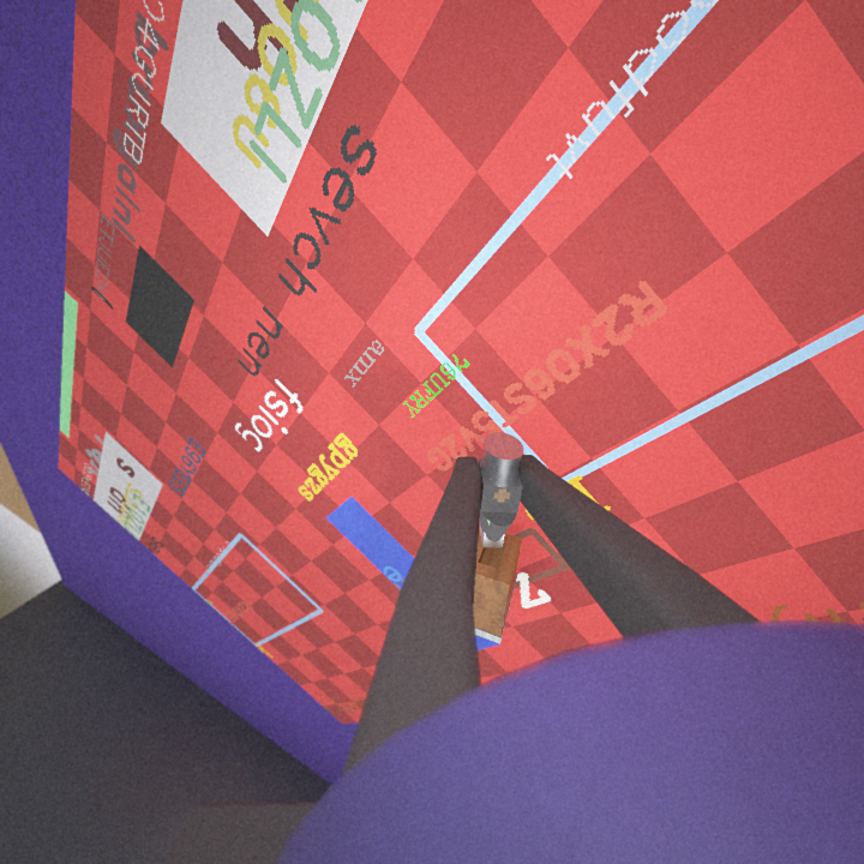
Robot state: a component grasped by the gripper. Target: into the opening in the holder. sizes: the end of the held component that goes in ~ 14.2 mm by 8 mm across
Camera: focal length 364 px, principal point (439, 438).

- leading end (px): (490, 536)
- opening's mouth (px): (492, 552)
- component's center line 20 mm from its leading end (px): (495, 498)
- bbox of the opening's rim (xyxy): [477, 537, 506, 568]
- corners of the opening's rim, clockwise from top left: (487, 537), (506, 543), (498, 568), (477, 562)
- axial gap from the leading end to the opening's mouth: 8.8 mm

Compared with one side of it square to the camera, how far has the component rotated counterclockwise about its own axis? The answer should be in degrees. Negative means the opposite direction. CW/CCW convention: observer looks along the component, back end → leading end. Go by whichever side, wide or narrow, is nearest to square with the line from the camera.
13

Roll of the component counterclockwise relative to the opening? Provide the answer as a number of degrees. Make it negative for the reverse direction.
22

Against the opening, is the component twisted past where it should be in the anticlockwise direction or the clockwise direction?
anticlockwise

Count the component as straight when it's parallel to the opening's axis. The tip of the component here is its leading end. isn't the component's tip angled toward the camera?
yes

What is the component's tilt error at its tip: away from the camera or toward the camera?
The tip is off by 2° toward the camera.
